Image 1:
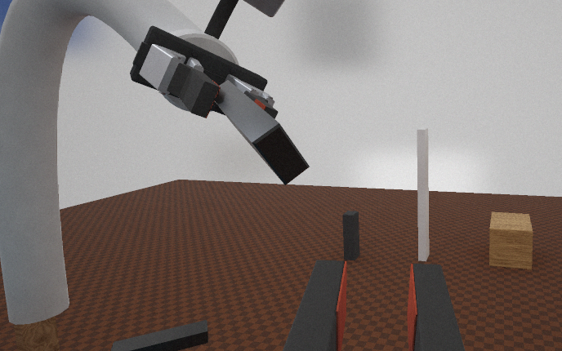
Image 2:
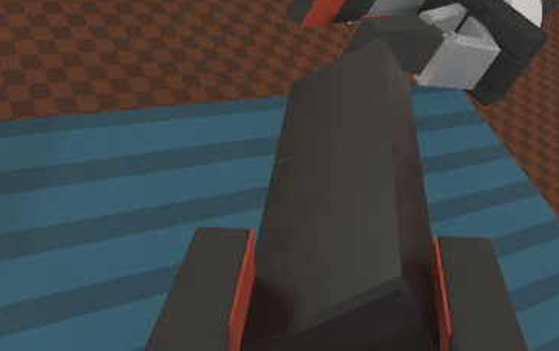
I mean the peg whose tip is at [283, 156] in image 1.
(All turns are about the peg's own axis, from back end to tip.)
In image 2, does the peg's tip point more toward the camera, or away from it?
Away
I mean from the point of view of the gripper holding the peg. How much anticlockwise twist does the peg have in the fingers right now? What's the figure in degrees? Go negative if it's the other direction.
31
